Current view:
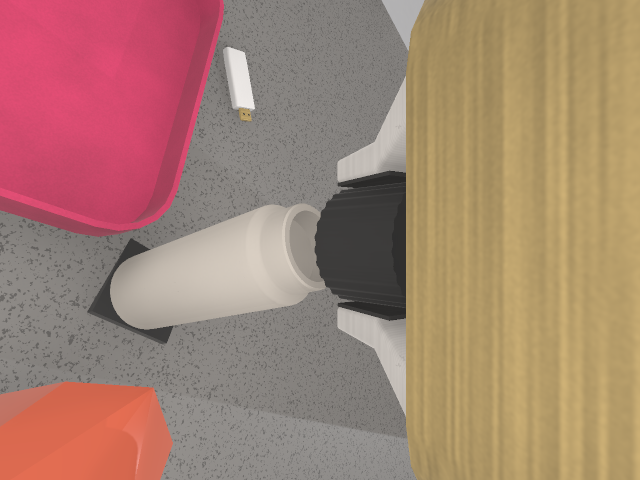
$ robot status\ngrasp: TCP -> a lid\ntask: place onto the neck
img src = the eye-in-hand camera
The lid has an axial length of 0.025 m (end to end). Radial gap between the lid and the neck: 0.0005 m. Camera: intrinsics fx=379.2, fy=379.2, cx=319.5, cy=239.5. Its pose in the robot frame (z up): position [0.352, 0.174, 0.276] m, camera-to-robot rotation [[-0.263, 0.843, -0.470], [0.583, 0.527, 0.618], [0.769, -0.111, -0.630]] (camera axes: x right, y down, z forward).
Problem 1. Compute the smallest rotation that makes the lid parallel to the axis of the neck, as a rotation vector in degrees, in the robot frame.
[0, -15, 0]
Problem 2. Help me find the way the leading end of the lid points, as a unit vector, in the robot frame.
[-0.13, 0.00, -0.99]
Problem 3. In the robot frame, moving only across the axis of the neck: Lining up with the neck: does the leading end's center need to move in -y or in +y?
-y
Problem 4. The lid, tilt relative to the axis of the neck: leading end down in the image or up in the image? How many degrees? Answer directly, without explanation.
up, 12°
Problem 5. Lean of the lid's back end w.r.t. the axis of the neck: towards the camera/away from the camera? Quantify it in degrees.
towards, 10°
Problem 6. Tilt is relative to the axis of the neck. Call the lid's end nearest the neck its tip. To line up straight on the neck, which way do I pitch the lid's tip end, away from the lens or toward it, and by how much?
Toward the lens, 10°
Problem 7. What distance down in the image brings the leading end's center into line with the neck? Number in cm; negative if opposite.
-0.3
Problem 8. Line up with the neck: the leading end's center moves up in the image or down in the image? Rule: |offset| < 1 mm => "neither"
up
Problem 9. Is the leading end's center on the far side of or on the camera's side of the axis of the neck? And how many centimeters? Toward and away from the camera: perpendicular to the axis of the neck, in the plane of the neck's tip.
far side, 0.6 cm
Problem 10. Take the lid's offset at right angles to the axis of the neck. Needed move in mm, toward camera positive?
6 mm
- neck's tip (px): (313, 245)
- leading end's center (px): (352, 244)
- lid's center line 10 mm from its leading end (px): (379, 244)
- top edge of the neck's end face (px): (302, 204)
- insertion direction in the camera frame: [-0.80, 0.22, 0.56]
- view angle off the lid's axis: 52°
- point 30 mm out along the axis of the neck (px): (401, 221)
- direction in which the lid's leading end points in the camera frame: [-0.73, 0.00, 0.68]
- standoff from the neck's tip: 1.0 cm
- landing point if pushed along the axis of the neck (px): (326, 251)
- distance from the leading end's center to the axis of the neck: 0.7 cm
